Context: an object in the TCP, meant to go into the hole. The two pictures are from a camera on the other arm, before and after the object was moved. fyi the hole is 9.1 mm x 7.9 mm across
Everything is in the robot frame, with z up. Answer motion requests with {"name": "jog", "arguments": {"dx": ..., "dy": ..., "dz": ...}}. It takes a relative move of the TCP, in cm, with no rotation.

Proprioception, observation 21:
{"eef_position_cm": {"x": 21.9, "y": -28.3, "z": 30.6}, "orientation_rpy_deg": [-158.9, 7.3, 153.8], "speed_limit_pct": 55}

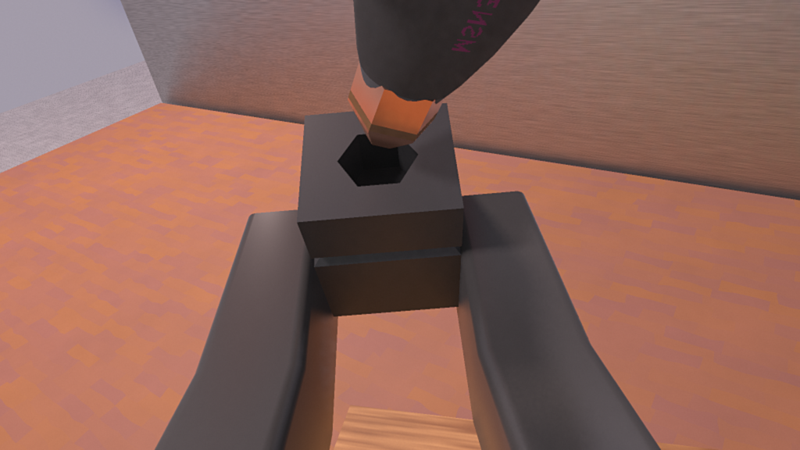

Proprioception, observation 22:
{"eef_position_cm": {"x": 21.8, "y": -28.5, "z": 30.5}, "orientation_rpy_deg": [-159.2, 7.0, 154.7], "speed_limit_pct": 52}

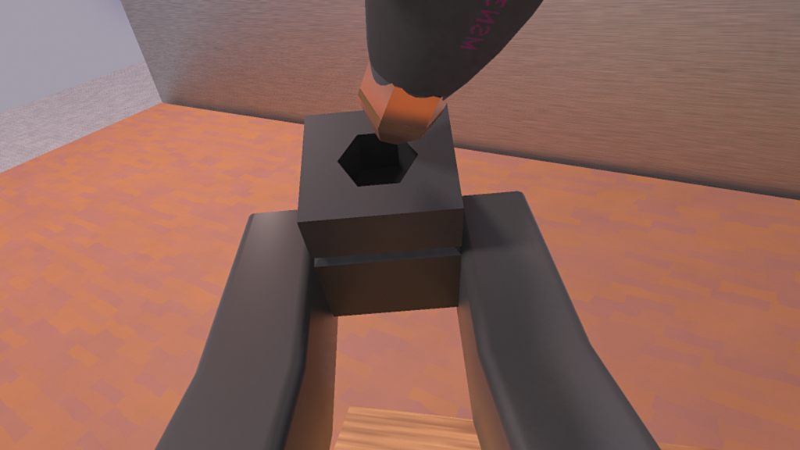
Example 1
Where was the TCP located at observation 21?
{"x": 21.9, "y": -28.3, "z": 30.6}
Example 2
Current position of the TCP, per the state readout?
{"x": 21.8, "y": -28.5, "z": 30.5}
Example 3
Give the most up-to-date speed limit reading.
52%
